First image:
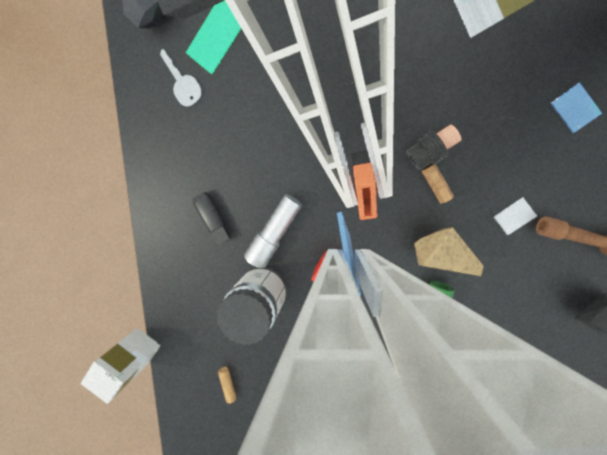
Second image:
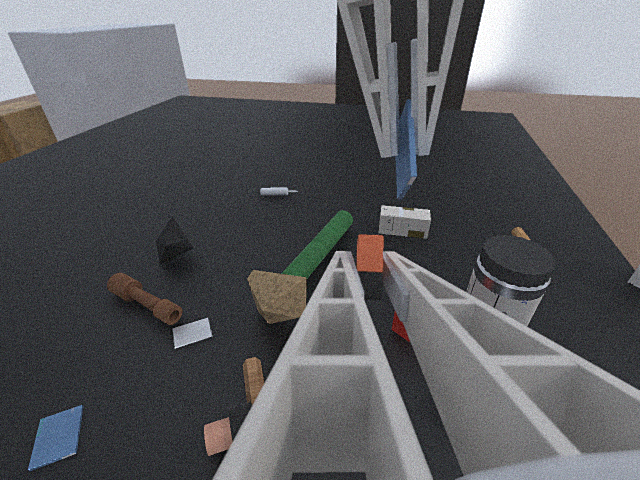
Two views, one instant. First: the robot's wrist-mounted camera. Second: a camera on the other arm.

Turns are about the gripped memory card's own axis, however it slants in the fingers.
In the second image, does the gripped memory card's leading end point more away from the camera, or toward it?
Toward
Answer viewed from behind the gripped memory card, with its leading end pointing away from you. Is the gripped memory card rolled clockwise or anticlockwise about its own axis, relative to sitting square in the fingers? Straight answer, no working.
Anticlockwise
